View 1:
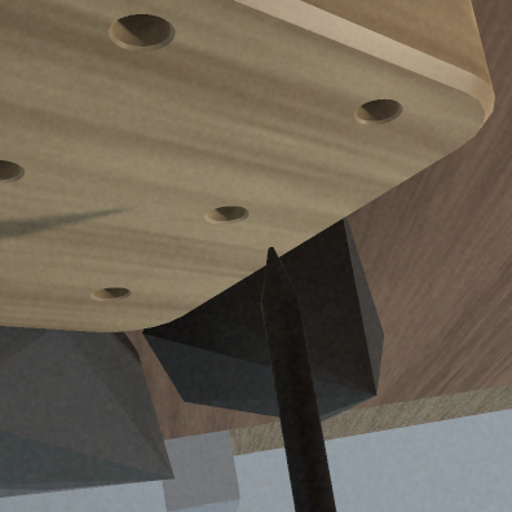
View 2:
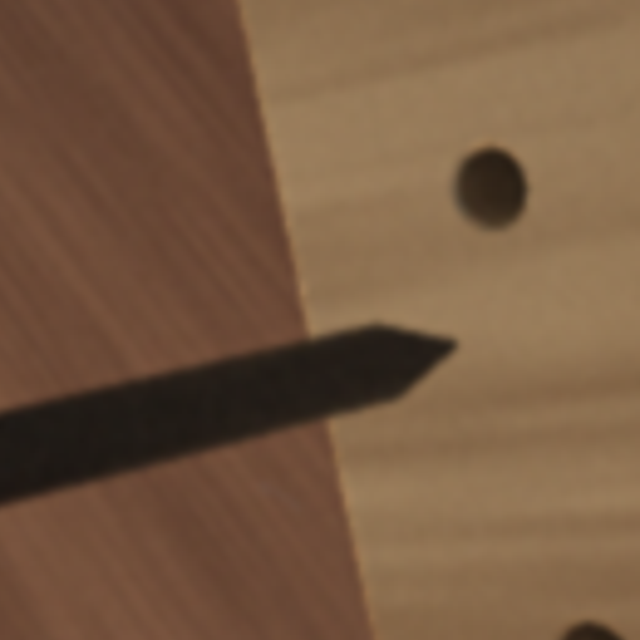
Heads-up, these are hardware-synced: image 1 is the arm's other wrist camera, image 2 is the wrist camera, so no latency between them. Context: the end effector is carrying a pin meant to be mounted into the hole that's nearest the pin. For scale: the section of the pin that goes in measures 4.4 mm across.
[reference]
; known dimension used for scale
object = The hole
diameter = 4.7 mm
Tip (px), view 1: [271, 248]
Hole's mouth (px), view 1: [227, 215]
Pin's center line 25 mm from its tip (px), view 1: [306, 455]
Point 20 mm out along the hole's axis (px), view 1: [254, 367]
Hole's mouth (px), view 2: [489, 186]
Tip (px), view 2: [453, 344]
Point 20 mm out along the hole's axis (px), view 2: [266, 231]
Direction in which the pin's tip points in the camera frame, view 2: [0.78, -0.10, 0.62]
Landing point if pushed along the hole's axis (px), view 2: [536, 322]
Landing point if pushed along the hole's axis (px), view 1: [259, 186]
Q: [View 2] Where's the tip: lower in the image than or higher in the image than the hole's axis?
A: Lower
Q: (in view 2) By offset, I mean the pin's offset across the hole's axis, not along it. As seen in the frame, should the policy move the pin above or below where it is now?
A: Above
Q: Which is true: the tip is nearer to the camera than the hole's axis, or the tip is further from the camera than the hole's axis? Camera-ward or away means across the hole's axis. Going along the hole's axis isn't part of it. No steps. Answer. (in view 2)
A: Nearer
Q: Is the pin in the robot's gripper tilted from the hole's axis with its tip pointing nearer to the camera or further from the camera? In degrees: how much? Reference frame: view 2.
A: Further, 1°
